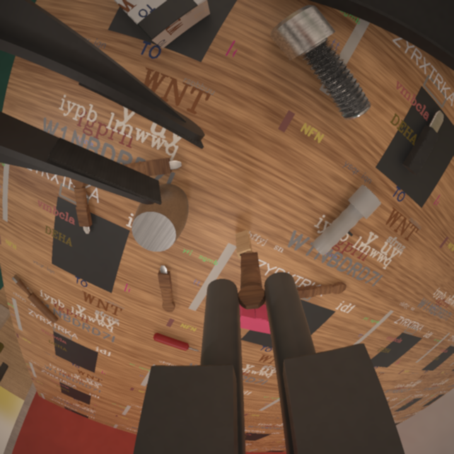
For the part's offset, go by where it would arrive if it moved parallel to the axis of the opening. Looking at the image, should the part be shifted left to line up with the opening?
Yes
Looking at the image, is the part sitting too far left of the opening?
No
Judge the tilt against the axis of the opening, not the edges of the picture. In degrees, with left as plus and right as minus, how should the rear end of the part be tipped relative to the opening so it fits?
-2°
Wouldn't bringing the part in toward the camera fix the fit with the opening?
No
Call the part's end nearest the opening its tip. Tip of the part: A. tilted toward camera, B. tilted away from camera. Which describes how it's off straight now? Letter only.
B
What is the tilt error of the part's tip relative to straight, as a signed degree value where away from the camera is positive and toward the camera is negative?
+9°
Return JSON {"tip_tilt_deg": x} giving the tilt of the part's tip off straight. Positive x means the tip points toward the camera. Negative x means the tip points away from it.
{"tip_tilt_deg": -9}
